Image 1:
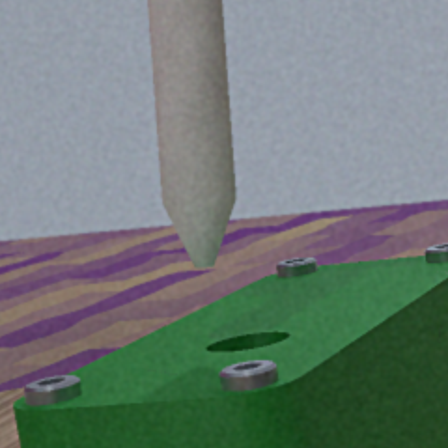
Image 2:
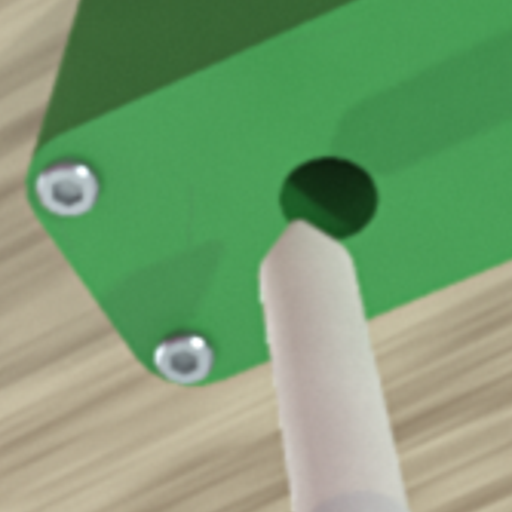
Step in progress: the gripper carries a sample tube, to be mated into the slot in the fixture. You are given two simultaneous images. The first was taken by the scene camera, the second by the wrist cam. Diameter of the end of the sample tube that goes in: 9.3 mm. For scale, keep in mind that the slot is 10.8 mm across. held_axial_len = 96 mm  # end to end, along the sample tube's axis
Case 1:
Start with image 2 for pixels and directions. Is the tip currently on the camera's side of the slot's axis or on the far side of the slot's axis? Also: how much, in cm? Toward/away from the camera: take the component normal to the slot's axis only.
0.24 cm to the camera's side
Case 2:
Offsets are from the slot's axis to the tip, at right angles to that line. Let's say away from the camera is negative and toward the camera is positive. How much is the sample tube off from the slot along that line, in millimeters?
+2.4 mm
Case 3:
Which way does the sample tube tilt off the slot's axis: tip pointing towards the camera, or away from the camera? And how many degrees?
1 degree away
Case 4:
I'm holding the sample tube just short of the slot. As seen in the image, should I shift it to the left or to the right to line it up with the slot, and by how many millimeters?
To the right, 3.1 mm
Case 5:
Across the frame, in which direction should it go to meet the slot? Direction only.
right
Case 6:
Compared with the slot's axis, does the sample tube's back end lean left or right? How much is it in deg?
7 degrees right
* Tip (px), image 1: (204, 267)
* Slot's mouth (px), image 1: (248, 341)
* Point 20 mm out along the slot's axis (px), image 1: (223, 187)
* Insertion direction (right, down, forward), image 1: [0.14, 0.98, 0.14]
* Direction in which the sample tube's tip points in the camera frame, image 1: [0.07, 1.00, 0.04]
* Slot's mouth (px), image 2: (328, 199)
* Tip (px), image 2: (298, 230)
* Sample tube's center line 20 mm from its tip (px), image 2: (319, 341)
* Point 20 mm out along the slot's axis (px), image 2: (327, 304)
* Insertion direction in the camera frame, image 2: [-0.03, -0.52, 0.86]
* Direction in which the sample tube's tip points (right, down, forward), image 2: [-0.15, -0.50, 0.85]
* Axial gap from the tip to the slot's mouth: 1.03 cm
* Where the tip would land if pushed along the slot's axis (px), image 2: (300, 179)
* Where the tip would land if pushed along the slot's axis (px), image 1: (217, 346)
